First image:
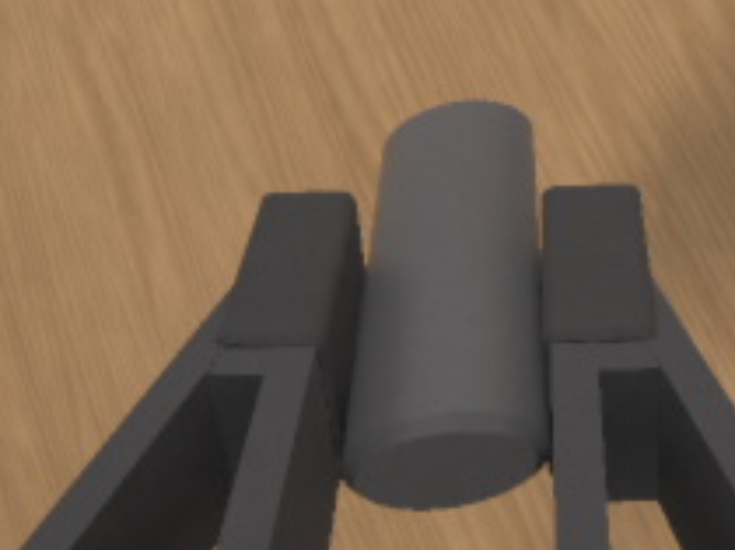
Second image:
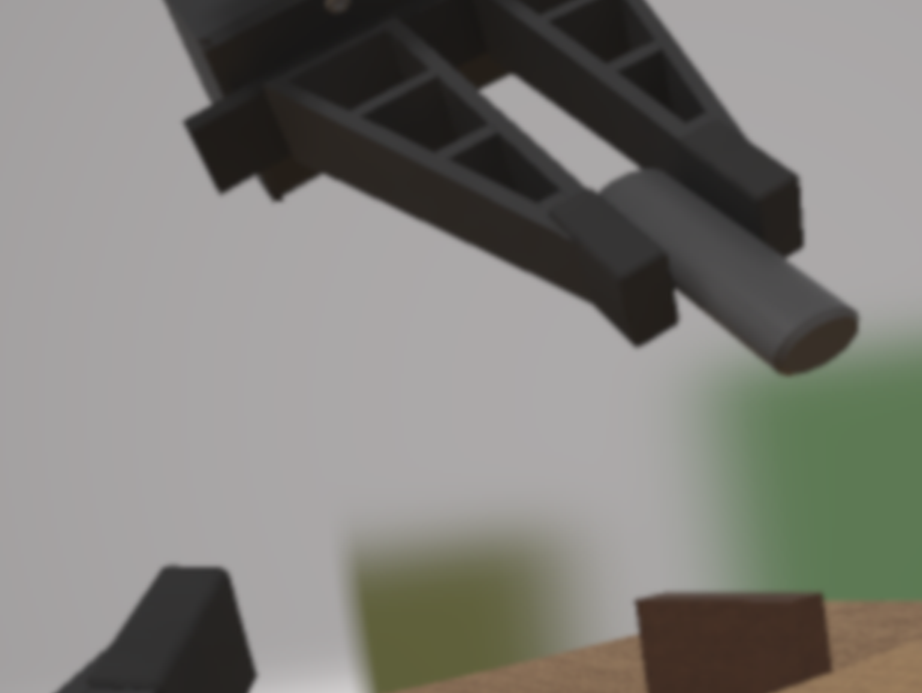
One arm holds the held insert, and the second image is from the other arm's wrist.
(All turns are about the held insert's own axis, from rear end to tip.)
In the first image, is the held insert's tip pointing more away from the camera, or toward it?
Away
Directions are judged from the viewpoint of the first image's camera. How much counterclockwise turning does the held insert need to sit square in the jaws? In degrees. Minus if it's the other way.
-14
